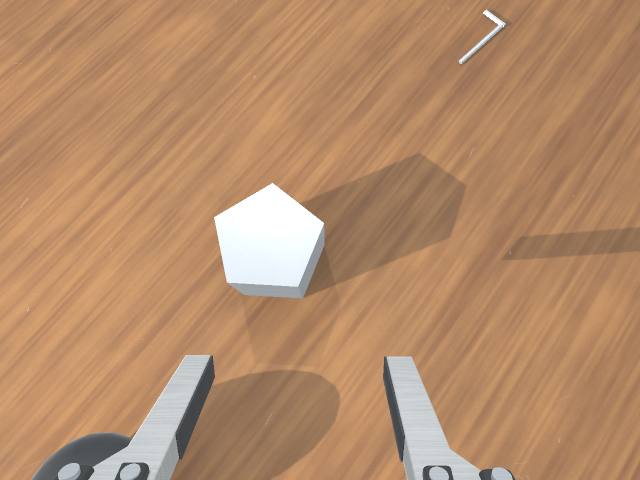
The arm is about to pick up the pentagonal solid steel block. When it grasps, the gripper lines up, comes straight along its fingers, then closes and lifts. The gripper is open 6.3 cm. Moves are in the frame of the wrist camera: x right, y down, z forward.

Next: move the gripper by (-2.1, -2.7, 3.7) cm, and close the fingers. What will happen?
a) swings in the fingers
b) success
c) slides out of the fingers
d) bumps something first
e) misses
e

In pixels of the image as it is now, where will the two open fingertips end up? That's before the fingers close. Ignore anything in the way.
(189, 283) and (324, 283)

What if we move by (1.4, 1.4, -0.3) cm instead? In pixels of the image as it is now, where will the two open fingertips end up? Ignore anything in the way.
(251, 408) and (424, 410)

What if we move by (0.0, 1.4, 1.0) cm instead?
(220, 392) and (379, 393)

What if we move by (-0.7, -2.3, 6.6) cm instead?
(234, 284) and (351, 285)

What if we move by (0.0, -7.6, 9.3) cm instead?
(254, 192) and (358, 192)
